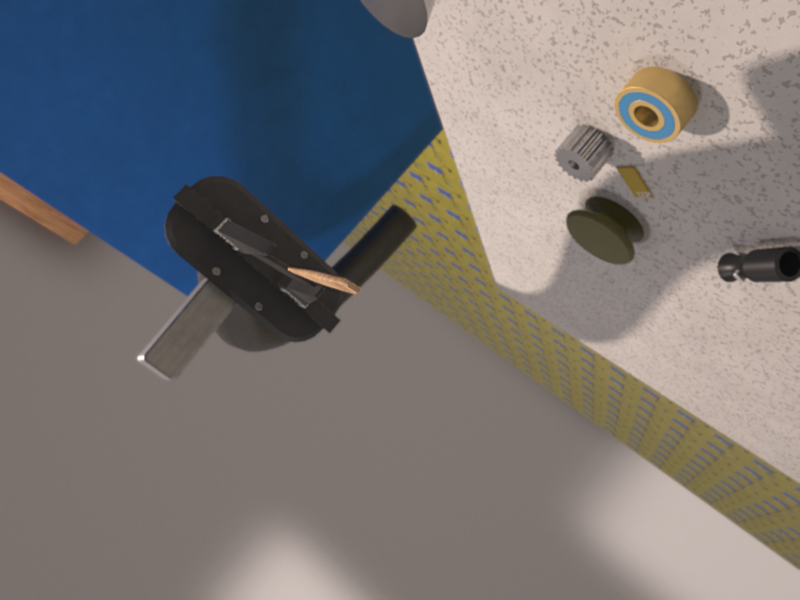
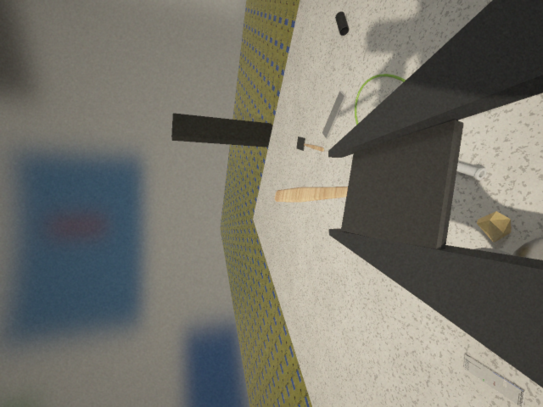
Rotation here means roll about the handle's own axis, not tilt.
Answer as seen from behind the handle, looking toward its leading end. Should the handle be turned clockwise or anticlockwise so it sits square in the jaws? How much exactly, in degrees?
10.6° anticlockwise

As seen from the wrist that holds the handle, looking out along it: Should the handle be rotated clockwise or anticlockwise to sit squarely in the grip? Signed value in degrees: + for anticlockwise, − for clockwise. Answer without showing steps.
10.6
